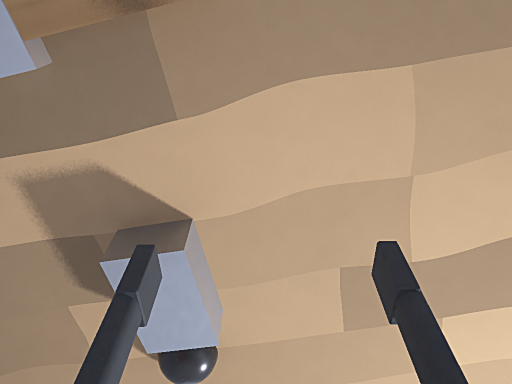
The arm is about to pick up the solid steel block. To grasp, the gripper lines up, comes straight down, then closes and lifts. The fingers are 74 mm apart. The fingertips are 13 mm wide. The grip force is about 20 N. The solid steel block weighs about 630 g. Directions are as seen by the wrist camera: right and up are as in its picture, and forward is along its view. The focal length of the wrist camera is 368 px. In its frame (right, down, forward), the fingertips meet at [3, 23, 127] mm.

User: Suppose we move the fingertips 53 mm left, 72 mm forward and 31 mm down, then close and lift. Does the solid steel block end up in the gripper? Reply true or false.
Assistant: true

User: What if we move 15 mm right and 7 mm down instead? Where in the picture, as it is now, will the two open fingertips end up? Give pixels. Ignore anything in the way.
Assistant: [201, 282] and [416, 279]

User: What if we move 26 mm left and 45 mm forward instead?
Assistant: [130, 243] and [287, 241]

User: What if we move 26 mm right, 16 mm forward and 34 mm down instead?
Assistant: [237, 340] and [428, 339]

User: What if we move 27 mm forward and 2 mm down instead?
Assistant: [176, 252] and [352, 250]

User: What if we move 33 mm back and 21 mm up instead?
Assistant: [126, 205] and [415, 200]

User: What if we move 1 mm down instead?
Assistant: [159, 264] and [373, 261]

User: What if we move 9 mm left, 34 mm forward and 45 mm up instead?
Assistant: [159, 144] and [328, 140]
